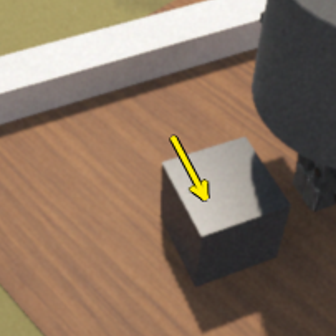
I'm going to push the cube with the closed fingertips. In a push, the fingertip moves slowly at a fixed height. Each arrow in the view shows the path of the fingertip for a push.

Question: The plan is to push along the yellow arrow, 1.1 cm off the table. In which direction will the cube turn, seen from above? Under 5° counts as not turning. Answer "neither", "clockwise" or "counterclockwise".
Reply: neither
